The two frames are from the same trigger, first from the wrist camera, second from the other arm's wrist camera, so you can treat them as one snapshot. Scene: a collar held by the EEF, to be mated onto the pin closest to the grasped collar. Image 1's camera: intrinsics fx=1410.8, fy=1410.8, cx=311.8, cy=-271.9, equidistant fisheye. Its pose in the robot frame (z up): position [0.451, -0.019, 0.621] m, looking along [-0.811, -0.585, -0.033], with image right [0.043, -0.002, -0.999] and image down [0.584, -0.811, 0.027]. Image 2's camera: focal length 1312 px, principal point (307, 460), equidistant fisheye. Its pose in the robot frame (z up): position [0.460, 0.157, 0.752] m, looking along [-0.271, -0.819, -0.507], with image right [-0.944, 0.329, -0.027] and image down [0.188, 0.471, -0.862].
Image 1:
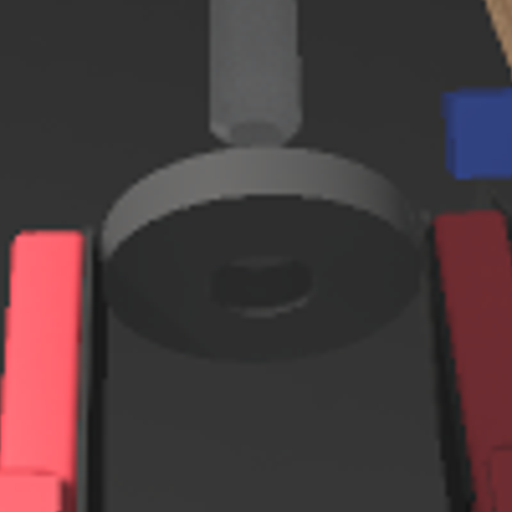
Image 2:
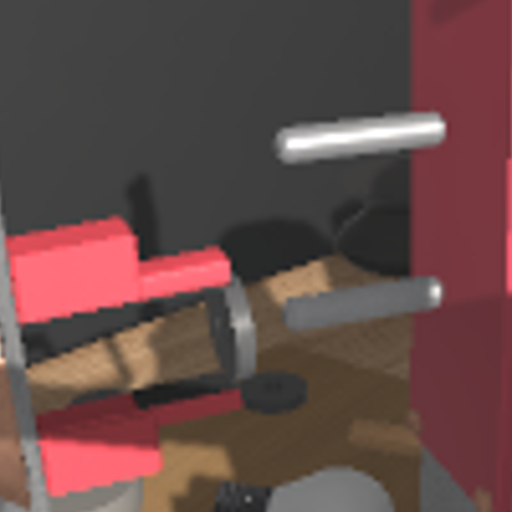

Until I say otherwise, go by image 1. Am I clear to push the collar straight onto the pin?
Yes. It's lined up and straight, so push it straight on.
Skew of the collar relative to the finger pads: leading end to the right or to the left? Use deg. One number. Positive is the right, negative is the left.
0
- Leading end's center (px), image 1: (259, 238)
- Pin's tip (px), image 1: (255, 136)
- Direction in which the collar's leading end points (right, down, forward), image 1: [-0.07, -0.57, 0.82]
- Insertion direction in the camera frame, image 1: [-0.04, -0.58, 0.81]
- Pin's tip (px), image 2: (283, 315)
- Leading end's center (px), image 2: (240, 324)
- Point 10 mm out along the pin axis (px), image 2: (244, 322)
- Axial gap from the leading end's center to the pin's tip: 11.0 mm
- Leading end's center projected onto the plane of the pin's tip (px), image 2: (283, 316)
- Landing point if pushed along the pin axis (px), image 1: (257, 136)
